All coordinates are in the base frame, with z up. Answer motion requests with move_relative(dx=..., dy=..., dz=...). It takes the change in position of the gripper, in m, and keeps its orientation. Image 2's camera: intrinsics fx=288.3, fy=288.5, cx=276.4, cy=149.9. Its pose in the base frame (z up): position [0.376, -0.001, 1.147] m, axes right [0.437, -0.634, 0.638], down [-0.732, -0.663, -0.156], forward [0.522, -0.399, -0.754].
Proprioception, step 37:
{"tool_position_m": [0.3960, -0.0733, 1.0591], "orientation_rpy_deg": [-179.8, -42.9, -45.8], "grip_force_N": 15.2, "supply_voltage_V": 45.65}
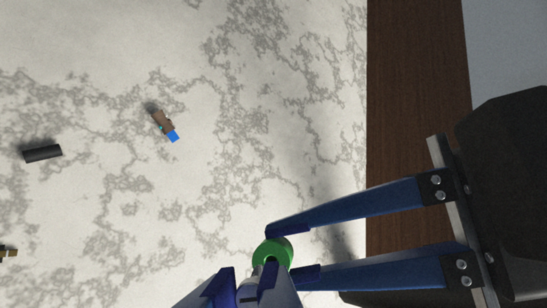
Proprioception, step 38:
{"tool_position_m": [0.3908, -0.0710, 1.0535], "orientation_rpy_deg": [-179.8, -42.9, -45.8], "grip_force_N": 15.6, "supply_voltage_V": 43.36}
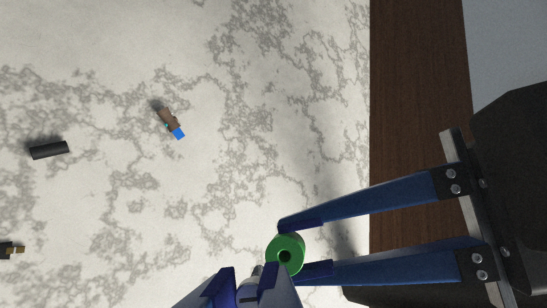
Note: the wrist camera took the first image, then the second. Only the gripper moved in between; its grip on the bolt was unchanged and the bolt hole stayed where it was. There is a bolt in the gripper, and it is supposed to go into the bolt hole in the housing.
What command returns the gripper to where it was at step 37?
move_relative(dx=0.0052, dy=-0.0023, dz=0.0056)
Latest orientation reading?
[-179.8, -42.9, -45.8]
